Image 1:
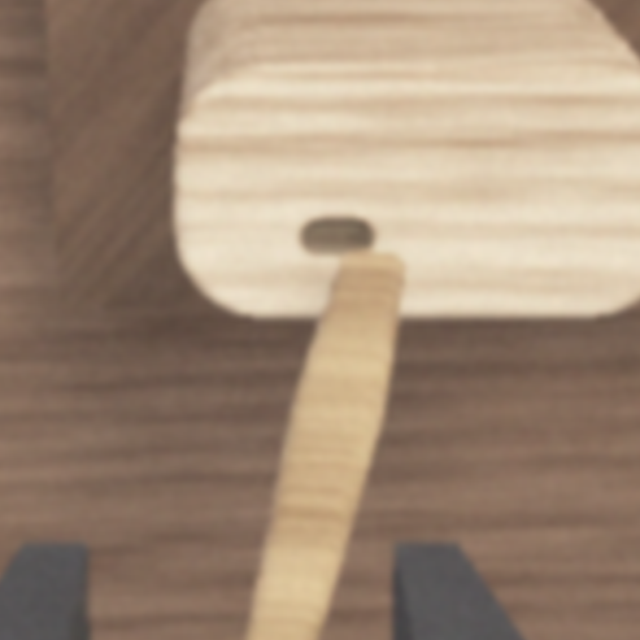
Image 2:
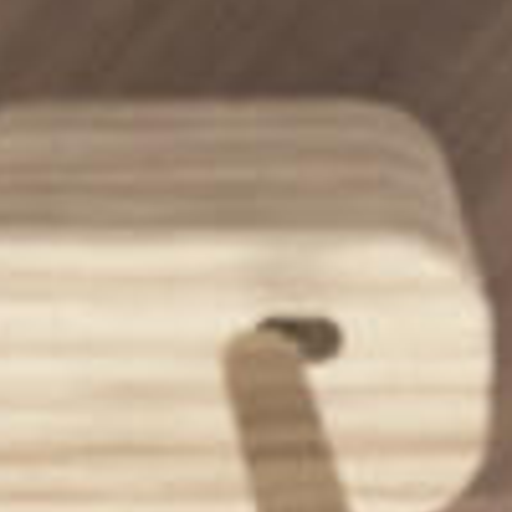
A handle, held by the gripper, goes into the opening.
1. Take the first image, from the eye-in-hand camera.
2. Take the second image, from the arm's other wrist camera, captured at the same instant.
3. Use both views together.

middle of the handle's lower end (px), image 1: (373, 260)
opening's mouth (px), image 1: (337, 237)
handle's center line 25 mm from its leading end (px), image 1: (360, 314)
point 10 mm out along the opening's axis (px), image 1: (341, 265)
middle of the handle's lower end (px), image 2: (254, 340)
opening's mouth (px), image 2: (296, 339)
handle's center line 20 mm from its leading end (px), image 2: (281, 436)
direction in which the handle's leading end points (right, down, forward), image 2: [-0.13, -0.53, 0.84]
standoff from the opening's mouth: 4.3 mm
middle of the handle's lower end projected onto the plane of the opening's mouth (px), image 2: (254, 325)
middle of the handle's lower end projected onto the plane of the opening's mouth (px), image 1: (371, 248)
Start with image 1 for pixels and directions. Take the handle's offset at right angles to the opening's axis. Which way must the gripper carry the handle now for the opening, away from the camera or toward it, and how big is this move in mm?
Toward the camera, 2.3 mm.
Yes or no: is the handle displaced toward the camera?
No
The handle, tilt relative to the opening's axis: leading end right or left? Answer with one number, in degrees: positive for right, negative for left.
+6
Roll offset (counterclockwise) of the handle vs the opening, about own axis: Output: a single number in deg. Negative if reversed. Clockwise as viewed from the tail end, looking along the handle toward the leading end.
0
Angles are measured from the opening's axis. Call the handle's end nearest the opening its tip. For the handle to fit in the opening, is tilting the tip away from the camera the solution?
No
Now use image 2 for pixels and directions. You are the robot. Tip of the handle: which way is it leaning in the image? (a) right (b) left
b
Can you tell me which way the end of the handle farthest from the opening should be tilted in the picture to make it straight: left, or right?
Left
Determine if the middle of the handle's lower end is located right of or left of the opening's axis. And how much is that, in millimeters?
4.2 mm left
